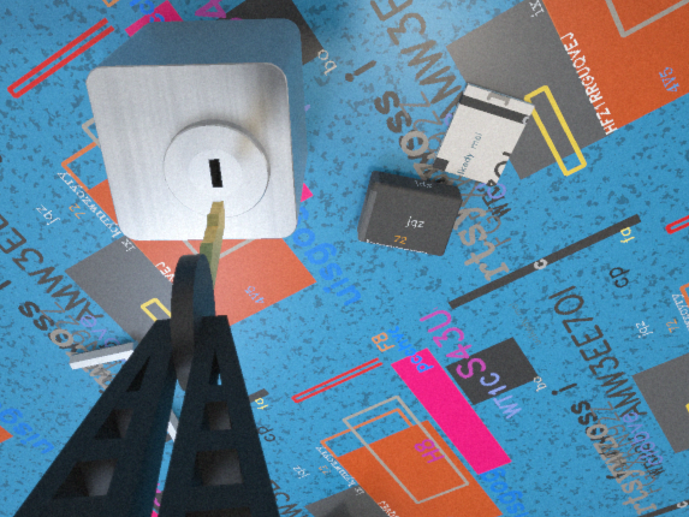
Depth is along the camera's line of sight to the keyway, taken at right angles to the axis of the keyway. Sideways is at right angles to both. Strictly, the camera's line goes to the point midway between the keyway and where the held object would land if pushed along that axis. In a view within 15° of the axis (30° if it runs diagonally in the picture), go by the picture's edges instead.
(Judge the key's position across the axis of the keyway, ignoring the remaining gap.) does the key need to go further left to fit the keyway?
yes
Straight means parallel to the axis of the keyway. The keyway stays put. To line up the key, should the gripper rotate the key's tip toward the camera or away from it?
Rotate the tip 3° toward the camera.
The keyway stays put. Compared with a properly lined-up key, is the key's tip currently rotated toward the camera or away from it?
The tip is rotated 3° away from the camera.
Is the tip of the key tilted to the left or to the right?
The tip is tilted to the left.
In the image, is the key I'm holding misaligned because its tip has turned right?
No
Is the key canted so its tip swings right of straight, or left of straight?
Left
